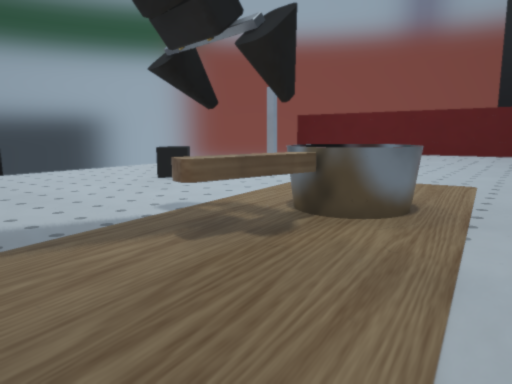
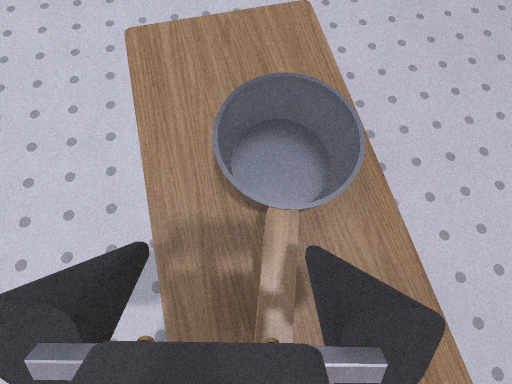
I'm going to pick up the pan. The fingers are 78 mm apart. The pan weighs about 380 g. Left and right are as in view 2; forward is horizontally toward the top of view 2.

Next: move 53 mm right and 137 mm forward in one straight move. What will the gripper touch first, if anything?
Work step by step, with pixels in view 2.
Path of the gripper's tip: (227, 251) to (314, 39)
Height above the table: 87 mm to 87 mm
Nothing is in the way.
Answer: Nothing

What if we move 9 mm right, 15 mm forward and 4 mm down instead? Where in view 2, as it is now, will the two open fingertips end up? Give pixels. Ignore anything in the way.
(173, 220) and (319, 224)

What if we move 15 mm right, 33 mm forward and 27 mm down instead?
(195, 199) and (316, 203)

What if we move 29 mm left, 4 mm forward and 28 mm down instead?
(118, 245) and (248, 248)

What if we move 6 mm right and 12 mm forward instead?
(164, 224) and (316, 228)

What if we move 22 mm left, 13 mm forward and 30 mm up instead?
(67, 208) and (266, 214)

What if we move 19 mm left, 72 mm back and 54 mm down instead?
(135, 375) and (262, 376)

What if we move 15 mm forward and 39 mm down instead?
(173, 230) and (291, 233)

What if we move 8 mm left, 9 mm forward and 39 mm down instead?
(160, 238) and (279, 241)
